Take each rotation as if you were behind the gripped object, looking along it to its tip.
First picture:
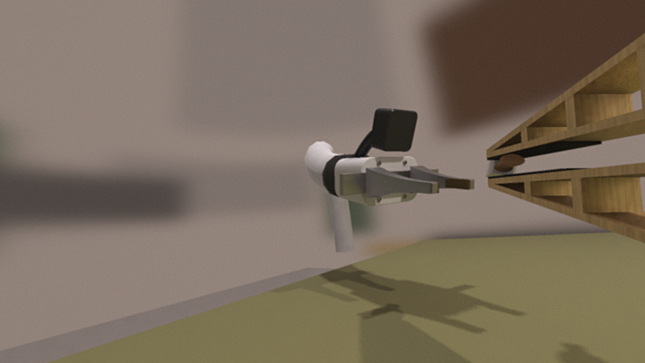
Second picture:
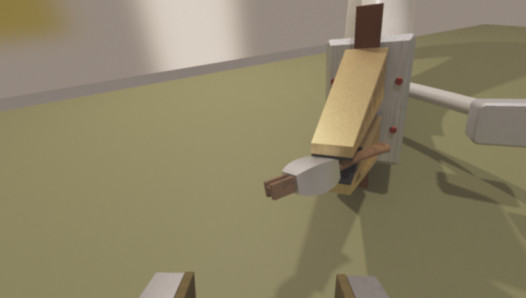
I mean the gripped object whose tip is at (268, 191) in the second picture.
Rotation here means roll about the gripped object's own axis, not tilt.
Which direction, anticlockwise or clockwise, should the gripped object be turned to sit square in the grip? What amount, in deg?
11 deg anticlockwise
